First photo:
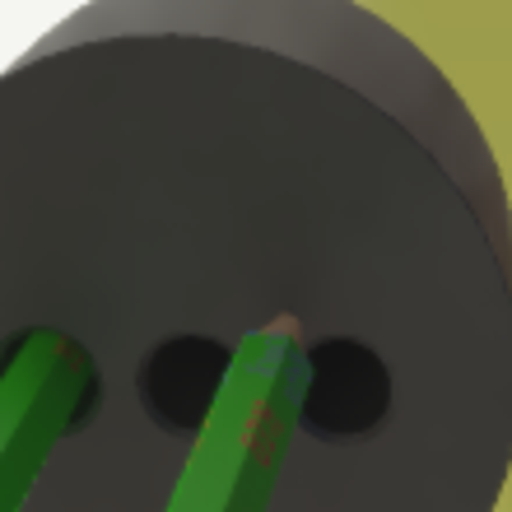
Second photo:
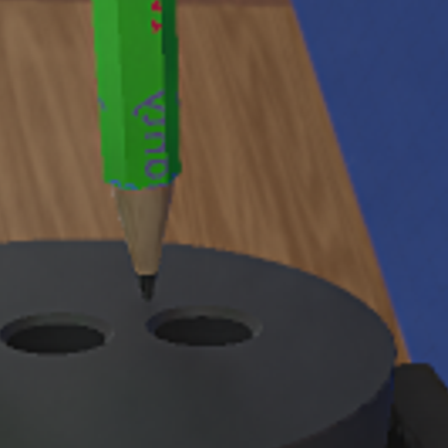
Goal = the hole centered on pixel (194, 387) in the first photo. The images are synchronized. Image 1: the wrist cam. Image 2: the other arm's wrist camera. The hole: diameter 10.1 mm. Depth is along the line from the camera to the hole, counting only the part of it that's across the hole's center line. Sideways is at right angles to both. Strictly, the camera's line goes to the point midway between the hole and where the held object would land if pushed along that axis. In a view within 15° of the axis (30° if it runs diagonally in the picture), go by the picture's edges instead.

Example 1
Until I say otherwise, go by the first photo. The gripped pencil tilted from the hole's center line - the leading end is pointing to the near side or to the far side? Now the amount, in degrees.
6 degrees to the near side
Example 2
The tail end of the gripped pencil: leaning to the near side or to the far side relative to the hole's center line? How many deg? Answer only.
6 degrees to the far side
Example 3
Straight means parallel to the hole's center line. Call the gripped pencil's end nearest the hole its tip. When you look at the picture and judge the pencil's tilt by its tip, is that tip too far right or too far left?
The tip is too far right.
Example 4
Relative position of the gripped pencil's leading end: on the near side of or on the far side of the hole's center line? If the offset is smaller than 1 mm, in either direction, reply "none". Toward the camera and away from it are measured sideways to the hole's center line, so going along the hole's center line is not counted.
near side
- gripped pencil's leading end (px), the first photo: (293, 312)
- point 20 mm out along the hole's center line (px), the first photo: (164, 463)
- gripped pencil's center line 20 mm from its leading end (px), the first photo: (259, 399)
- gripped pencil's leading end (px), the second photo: (148, 299)
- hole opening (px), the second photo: (56, 332)
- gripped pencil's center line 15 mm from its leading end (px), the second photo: (141, 160)
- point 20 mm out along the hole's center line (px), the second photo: (50, 127)
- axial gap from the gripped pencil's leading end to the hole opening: 0.2 mm
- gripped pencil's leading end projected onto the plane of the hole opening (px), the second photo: (148, 301)
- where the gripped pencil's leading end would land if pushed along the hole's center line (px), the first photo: (293, 312)
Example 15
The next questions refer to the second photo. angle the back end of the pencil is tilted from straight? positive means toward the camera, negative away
+5°
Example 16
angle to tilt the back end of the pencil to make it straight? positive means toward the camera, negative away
-5°
